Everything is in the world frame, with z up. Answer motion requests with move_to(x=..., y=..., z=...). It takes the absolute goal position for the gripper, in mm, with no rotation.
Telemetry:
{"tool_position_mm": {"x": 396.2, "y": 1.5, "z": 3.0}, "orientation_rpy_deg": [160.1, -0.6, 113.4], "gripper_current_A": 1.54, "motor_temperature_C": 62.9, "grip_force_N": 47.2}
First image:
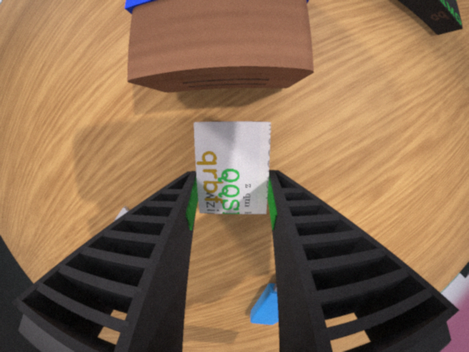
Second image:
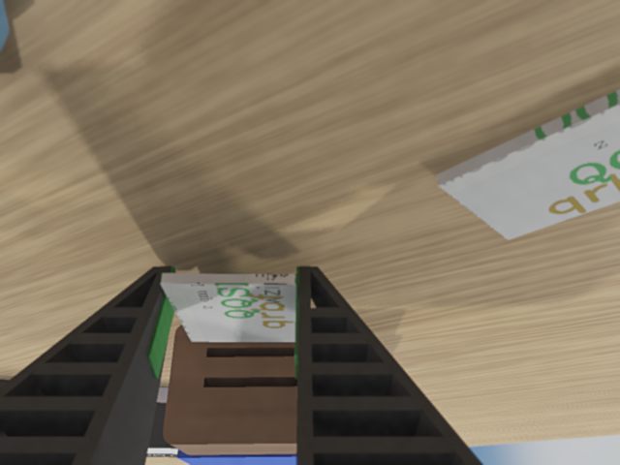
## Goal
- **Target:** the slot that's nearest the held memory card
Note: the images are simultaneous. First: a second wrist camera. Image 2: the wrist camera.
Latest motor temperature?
62.9 C
